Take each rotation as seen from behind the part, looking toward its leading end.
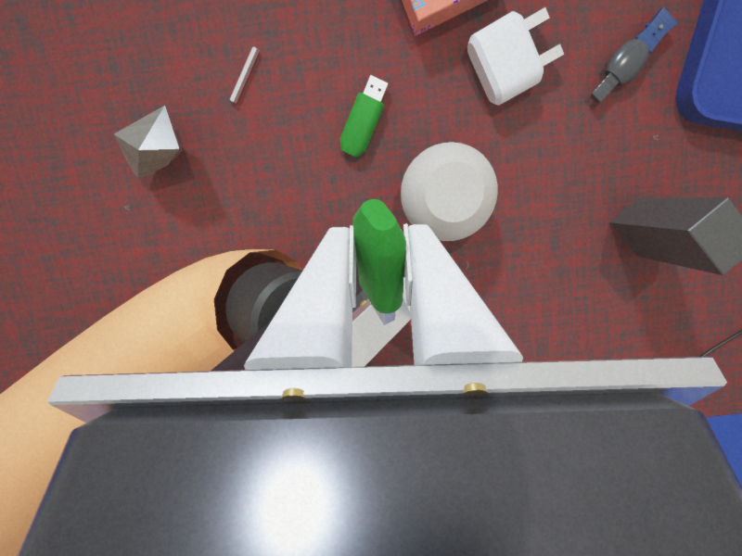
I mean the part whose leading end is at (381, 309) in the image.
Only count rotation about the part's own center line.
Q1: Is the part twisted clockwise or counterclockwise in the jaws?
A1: Counterclockwise
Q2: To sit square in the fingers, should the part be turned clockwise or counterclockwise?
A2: Clockwise
